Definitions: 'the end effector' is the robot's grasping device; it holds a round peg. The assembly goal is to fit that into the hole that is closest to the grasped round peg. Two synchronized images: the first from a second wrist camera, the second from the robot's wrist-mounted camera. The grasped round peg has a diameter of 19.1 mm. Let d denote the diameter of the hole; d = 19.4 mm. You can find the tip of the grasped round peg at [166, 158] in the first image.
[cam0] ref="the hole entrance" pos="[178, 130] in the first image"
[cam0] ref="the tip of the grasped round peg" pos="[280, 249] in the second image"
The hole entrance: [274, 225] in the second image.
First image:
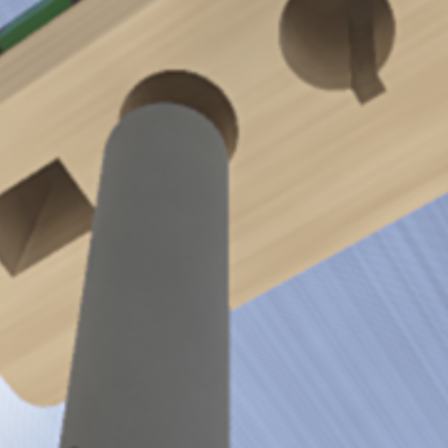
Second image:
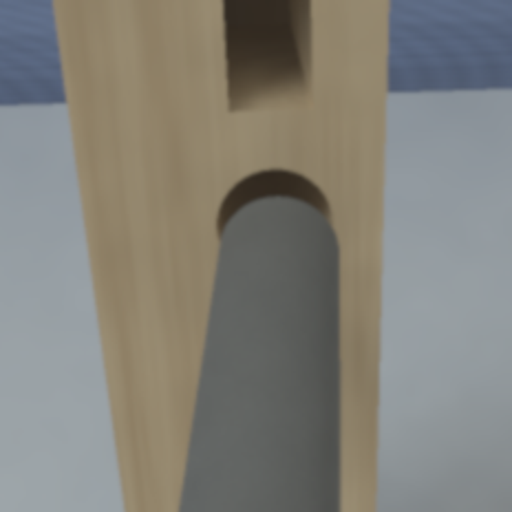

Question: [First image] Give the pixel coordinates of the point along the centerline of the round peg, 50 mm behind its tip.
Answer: [152, 341]

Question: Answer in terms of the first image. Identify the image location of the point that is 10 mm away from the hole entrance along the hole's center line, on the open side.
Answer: [172, 153]

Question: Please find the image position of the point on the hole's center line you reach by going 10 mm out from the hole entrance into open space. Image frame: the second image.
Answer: [279, 252]

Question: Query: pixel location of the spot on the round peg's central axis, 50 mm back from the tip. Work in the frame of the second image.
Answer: [266, 425]

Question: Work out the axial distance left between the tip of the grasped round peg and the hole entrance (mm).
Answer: 10.9 mm

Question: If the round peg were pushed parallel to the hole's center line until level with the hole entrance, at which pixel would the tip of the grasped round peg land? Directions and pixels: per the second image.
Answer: [275, 220]

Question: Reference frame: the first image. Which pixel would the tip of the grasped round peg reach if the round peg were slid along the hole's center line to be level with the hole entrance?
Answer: [172, 133]

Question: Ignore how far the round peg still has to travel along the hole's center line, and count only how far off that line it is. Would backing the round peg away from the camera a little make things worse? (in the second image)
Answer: No

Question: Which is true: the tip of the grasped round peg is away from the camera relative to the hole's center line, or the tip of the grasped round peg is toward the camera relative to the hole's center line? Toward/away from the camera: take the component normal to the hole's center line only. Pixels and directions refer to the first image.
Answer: away

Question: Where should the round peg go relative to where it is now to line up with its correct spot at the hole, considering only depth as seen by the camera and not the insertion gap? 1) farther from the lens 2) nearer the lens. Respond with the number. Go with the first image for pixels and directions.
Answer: 2
